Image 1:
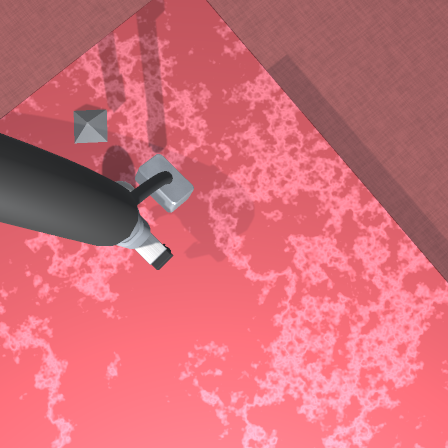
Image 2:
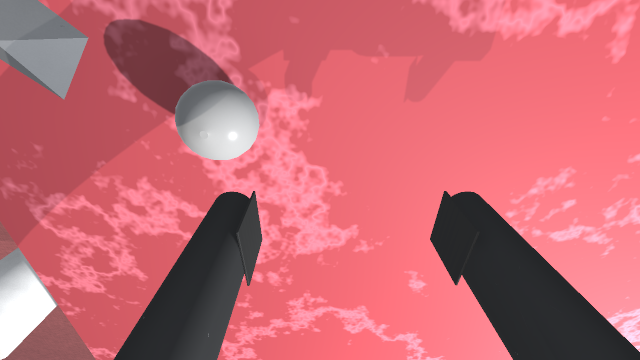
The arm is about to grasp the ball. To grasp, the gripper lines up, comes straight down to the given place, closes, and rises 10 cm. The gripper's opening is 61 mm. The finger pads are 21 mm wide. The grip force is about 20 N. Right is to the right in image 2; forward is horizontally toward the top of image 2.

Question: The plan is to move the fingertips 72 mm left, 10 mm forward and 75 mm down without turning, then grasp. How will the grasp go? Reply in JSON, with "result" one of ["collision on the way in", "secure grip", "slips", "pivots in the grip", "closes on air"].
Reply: {"result": "secure grip"}

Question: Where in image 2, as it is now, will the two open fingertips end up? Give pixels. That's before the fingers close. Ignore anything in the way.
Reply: (160, 123) and (264, 123)

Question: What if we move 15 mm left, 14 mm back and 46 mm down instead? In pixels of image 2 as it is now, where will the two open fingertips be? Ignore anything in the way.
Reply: (251, 183) and (366, 183)

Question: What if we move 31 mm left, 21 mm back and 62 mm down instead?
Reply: (234, 180) and (335, 180)
